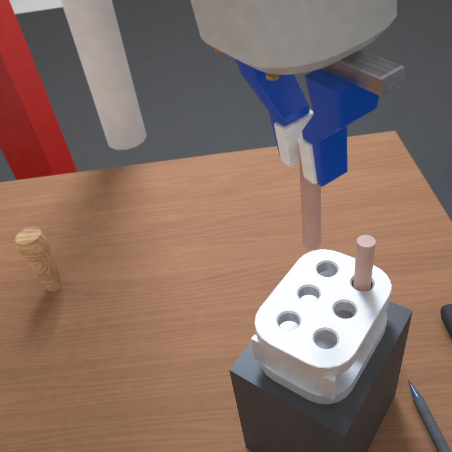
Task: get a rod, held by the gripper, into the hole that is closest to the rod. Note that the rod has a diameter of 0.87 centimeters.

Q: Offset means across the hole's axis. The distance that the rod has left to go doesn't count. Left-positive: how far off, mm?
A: -1.9 mm

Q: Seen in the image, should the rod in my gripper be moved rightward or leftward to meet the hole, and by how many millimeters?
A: Leftward, 1.9 mm

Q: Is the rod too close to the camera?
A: No.

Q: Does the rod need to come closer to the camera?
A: Yes.
